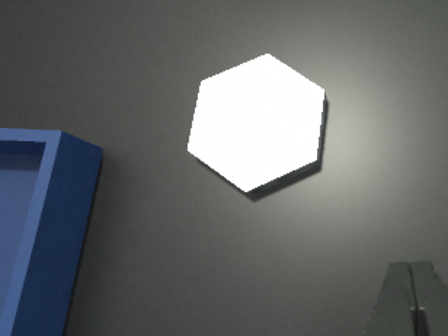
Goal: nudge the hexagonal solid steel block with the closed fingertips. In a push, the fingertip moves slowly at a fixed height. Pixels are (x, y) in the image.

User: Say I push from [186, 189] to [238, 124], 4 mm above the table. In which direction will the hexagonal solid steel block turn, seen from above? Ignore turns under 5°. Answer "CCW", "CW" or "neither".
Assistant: CW
